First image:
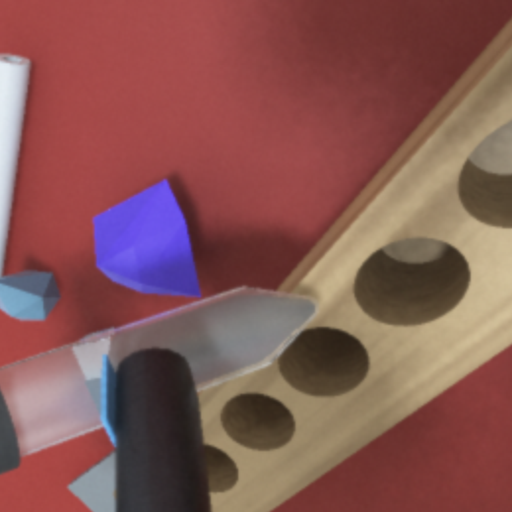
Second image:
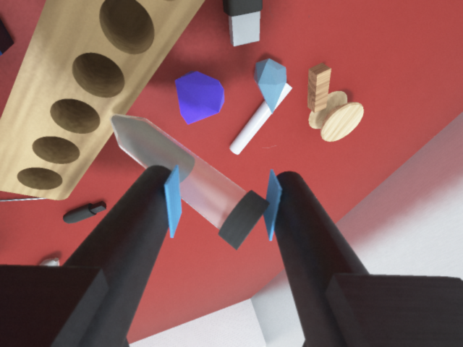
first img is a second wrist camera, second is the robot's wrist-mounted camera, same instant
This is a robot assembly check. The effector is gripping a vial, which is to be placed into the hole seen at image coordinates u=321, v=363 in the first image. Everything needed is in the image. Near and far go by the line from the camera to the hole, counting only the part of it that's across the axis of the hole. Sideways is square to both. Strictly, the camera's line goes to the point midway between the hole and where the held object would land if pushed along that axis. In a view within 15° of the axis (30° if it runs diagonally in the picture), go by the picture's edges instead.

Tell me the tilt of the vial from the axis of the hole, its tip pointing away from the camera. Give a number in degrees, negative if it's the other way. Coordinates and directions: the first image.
-8
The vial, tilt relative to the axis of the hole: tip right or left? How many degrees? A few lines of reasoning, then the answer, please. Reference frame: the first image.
Tip at [310, 306]
50 mm back along its center line: [124, 371]
If it were straight, that would be at [253, 422]
The difference has a component of 145.7 px left
At about 5.18 px/mm, that's 145.7 / 5.18 = 28.1 mm
Its back end leans asin(28.1 / 50) = 34° that way, so its tip points right
Final answer: right, 34°
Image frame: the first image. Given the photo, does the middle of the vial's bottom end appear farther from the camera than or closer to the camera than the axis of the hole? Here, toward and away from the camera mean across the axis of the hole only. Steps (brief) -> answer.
The first image: tip at [310, 306], hole at [321, 363]
The second image: tip at [114, 117], hole at [99, 77]
Let g be the gap along the axis, d the offset away from the first image's camera, and s the offset to the right in the first image
s ≈ -7.3 mm
In the first image it looks -12.0 mm out along the axis: 0.5 g + 0.87 d + 0.04 s = -12.0
In the second image it looks 16.9 mm out along the axis: 0.42 g - 0.9 d + 0.09 s = 16.9
Solving: g = 5.8 mm, d = -16.8 mm
Final answer: closer
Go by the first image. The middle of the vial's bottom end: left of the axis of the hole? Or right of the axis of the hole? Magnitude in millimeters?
left, 7.3 mm
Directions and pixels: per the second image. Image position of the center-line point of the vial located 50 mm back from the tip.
[183, 171]
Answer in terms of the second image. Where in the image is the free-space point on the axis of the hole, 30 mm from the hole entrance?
[93, 111]
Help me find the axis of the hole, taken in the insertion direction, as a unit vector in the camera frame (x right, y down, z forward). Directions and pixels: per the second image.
[-0.32, -0.72, 0.61]
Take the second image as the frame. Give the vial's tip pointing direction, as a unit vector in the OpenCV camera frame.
[-0.78, -0.56, 0.26]
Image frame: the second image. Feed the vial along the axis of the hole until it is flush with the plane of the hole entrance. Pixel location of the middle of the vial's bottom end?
[114, 112]
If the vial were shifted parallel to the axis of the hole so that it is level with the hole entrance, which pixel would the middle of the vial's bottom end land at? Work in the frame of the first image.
[315, 296]
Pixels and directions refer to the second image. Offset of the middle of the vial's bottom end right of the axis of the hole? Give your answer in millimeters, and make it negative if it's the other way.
7.8
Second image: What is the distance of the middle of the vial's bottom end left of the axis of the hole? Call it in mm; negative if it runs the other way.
-7.8
